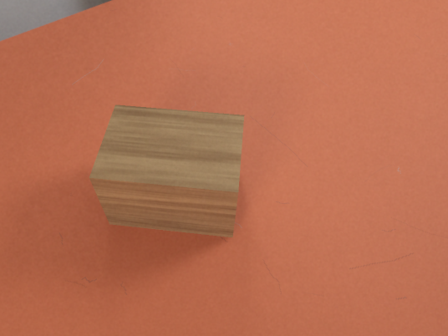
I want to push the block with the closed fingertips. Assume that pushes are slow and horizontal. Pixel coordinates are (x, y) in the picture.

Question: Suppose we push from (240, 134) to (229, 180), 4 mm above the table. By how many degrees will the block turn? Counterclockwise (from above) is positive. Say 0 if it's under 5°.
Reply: -21
